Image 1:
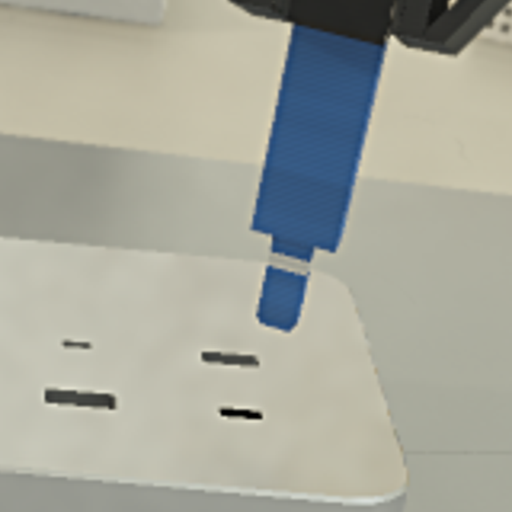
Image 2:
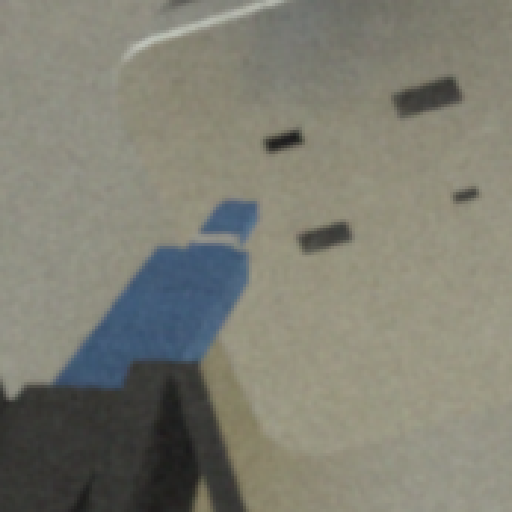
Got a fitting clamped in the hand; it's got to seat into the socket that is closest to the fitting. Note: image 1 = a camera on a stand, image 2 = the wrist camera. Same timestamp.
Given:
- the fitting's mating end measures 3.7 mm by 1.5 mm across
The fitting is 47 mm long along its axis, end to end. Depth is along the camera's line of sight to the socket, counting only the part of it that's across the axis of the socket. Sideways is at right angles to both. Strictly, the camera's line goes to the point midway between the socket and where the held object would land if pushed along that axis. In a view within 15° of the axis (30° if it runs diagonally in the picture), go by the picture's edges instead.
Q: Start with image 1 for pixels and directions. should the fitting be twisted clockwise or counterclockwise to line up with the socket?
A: counterclockwise

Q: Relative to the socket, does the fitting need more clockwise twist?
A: No.

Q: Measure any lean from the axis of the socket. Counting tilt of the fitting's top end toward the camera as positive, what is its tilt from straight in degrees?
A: 10°

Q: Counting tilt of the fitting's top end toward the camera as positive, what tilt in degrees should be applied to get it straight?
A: -10°

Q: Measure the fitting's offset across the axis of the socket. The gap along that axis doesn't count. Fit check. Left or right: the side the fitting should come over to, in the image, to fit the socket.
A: Left
